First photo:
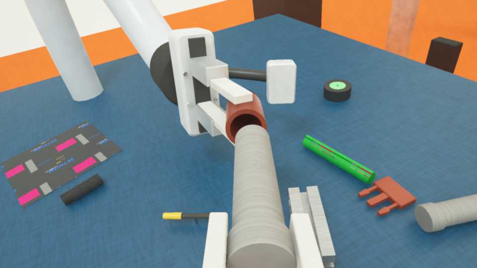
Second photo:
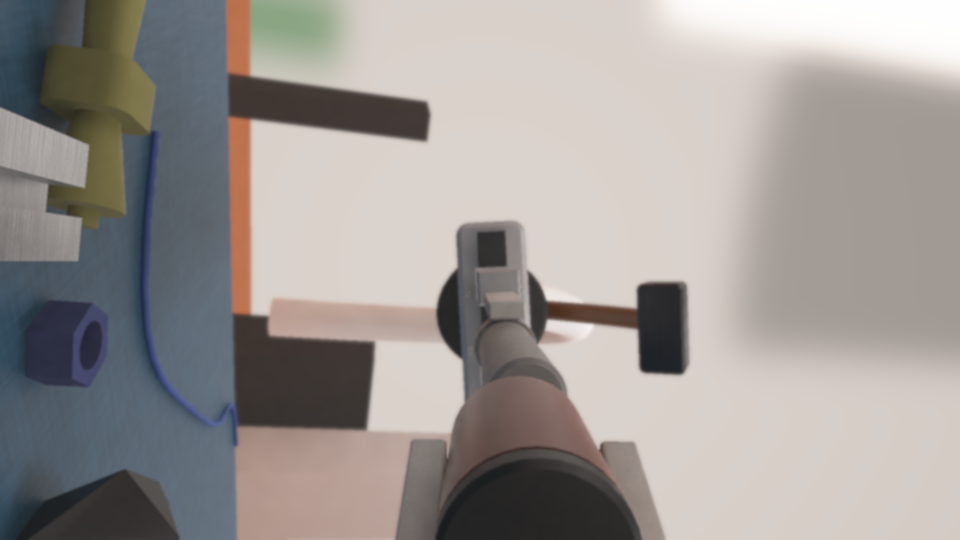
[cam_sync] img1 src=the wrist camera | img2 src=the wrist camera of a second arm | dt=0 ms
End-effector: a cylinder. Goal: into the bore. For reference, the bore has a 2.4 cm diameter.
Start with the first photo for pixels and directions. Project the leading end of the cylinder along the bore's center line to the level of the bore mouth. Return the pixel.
[250, 123]

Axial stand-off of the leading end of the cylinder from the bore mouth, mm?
26 mm

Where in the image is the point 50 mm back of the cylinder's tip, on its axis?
[255, 186]

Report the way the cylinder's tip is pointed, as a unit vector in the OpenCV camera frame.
[0.00, -0.45, 0.89]

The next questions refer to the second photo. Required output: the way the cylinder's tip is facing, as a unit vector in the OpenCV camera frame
[0.03, 0.02, -1.00]

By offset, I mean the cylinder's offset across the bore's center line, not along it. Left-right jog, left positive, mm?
5 mm

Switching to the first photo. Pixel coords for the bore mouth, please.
[246, 128]

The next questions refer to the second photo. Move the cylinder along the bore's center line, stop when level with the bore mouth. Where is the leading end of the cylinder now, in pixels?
[536, 430]

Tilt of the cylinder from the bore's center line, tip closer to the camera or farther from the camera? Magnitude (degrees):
closer, 1 degree

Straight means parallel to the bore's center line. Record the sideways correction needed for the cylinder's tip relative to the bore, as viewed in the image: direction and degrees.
Left, 2°

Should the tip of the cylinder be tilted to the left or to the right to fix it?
The tip should be tilted to the left.

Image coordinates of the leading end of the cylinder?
[527, 399]

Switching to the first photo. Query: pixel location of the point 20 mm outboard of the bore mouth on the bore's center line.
[247, 140]

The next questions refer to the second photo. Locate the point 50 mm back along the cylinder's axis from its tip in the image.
[512, 364]

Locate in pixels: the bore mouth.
[518, 442]

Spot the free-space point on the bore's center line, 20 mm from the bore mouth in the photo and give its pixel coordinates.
[513, 415]

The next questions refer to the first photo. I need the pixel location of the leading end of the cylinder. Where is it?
[252, 139]

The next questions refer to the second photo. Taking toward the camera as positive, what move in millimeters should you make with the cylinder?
-2 mm

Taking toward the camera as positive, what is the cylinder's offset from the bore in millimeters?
2 mm

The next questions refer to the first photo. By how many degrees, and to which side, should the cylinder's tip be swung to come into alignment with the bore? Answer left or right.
2 degrees, left

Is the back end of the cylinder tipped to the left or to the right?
left

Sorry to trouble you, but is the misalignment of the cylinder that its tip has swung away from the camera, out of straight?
No

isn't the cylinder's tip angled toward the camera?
yes
